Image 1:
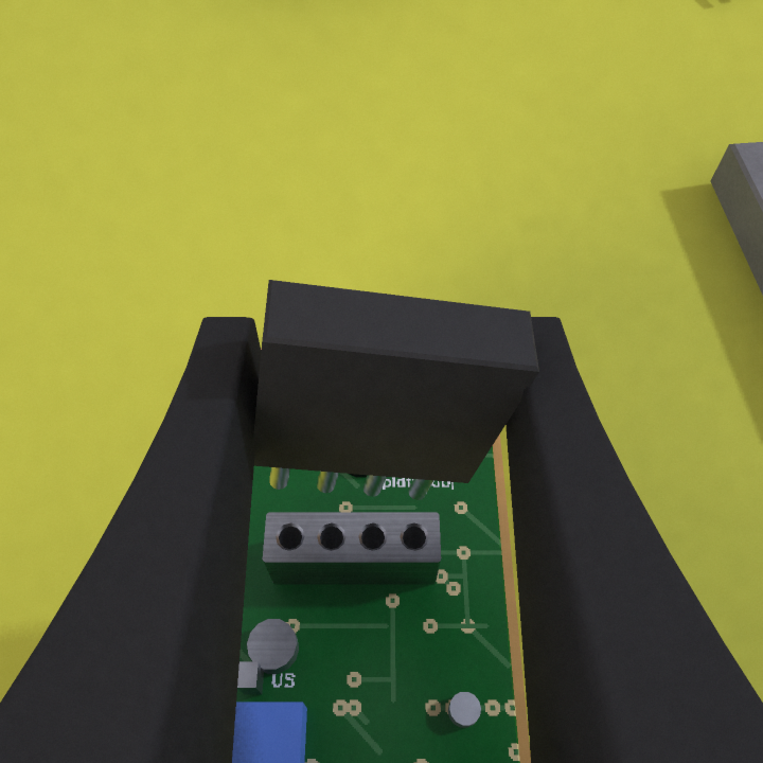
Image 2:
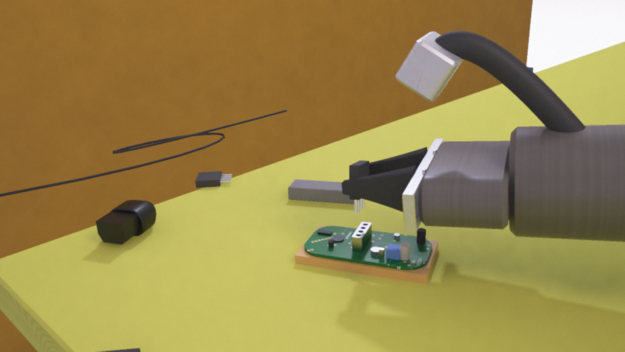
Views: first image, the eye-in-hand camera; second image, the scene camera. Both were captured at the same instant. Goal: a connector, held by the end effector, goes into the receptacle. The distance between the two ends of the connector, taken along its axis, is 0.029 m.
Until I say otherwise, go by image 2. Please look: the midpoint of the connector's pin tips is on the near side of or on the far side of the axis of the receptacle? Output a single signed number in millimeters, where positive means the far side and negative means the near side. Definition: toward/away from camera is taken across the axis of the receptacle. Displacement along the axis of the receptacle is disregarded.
0.4
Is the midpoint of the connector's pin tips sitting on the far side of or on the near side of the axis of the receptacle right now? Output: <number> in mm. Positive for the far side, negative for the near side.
0.4
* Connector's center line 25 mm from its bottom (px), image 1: (395, 352)
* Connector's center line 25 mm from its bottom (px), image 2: (359, 169)
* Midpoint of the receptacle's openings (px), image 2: (362, 229)
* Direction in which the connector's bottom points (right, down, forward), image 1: [-0.19, 0.55, 0.81]
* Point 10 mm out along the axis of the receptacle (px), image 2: (361, 214)
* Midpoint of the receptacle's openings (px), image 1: (352, 536)
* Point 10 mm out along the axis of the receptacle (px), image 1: (349, 506)
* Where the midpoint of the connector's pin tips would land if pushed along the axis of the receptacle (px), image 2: (359, 229)
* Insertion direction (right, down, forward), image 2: [0.04, 0.94, 0.35]
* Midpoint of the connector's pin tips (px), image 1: (349, 486)
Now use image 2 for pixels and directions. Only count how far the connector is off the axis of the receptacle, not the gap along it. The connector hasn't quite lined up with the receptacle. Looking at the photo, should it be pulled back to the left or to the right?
It should be pulled back to the right.
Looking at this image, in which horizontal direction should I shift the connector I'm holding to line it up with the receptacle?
To the right.
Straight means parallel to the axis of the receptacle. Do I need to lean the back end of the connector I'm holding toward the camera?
Yes.
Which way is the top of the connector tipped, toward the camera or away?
away
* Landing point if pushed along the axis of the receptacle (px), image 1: (352, 526)
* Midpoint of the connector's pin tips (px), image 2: (359, 210)
